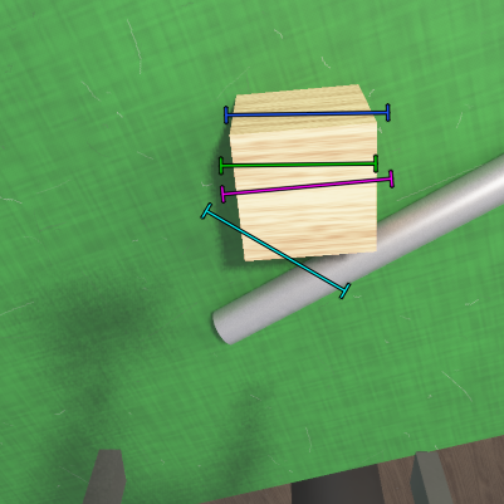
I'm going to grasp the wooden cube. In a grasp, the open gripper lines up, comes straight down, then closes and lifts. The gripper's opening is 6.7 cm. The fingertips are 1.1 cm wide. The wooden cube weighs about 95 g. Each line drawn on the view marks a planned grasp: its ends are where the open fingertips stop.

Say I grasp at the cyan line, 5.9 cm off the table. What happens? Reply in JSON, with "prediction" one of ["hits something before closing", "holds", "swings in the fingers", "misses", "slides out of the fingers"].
{"prediction": "misses"}
